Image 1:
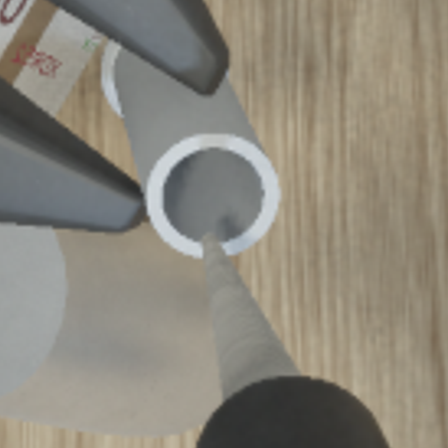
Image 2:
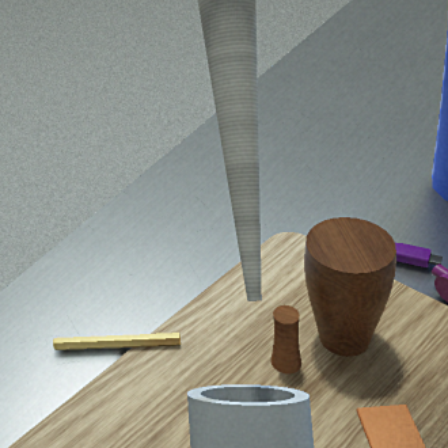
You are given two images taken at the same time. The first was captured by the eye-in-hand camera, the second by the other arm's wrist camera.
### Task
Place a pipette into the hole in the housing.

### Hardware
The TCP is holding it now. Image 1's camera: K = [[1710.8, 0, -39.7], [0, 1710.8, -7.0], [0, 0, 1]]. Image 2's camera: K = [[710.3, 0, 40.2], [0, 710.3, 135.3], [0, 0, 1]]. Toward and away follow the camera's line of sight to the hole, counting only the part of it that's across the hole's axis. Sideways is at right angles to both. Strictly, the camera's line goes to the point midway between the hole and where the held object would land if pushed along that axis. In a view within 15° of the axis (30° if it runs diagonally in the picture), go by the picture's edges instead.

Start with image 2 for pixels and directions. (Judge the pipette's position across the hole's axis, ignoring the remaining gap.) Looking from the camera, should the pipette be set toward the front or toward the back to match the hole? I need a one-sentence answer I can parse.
It should be set toward the back.
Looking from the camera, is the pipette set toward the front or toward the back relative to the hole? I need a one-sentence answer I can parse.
It is set toward the front.
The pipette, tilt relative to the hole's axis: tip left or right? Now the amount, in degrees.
0.8 deg right
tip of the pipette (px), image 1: (209, 241)
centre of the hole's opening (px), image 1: (212, 196)
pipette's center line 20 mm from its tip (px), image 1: (238, 320)
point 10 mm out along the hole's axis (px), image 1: (225, 230)
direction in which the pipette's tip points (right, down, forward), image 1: [0.01, -0.22, 0.98]
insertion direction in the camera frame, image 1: [0.01, -0.24, 0.97]
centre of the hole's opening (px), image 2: (246, 394)
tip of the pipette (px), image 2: (254, 300)
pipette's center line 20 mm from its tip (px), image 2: (239, 139)
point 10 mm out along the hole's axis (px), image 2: (240, 309)
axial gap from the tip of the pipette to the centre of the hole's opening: 11.1 mm
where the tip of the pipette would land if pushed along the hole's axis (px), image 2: (262, 395)
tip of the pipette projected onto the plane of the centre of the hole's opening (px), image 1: (195, 202)
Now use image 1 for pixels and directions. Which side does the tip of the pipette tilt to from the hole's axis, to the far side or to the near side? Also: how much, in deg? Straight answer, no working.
1.3 deg to the far side
